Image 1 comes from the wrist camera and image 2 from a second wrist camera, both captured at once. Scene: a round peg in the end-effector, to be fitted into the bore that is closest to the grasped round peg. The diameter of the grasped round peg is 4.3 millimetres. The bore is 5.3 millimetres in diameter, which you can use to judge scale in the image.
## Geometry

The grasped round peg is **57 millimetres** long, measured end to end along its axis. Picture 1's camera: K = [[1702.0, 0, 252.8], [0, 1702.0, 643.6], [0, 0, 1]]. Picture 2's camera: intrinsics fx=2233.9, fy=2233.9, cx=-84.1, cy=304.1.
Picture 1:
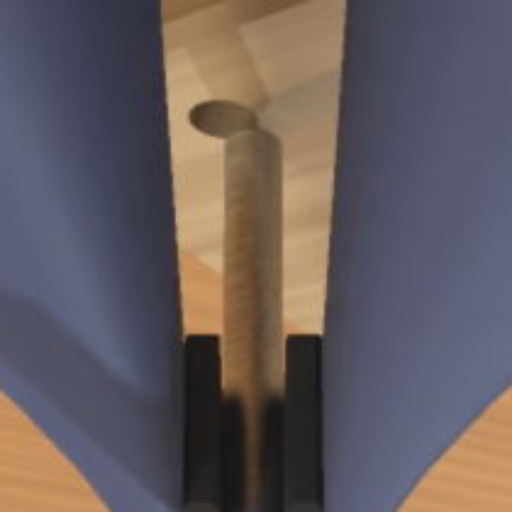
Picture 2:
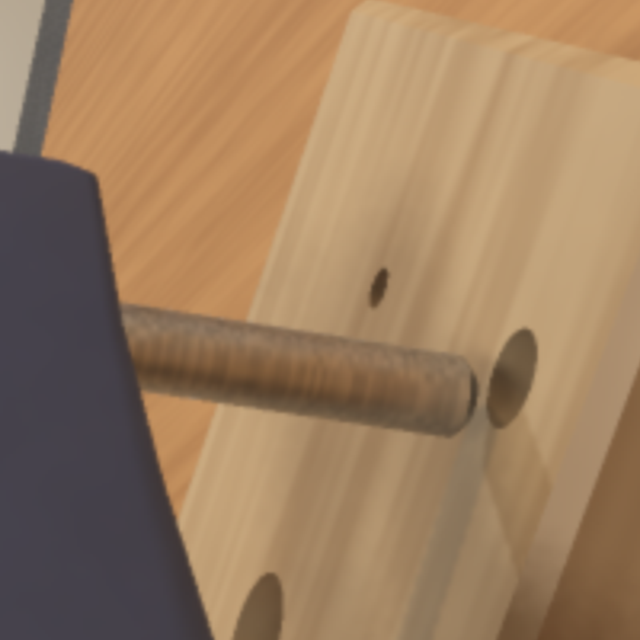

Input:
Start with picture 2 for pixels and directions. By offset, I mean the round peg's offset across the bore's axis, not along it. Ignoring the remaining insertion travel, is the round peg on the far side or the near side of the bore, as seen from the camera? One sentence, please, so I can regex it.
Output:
It is on the far side.
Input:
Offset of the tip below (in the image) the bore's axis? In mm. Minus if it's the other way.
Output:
1.6
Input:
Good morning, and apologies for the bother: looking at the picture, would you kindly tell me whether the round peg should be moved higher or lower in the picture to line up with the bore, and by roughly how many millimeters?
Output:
Higher, by 1.6 mm
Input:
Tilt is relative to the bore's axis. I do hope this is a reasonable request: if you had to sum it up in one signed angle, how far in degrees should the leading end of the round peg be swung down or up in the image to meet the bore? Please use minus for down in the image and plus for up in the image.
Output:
-7°
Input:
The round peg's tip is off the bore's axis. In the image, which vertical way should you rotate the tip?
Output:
Down
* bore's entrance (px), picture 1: (223, 119)
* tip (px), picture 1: (253, 139)
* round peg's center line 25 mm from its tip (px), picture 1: (253, 448)
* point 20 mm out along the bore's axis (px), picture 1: (197, 372)
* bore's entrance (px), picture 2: (511, 378)
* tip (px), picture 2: (465, 398)
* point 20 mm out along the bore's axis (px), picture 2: (136, 267)
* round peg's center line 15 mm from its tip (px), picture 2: (181, 354)
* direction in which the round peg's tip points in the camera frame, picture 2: [0.98, 0.15, 0.14]
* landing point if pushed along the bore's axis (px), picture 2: (489, 405)
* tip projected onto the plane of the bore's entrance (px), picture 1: (254, 122)
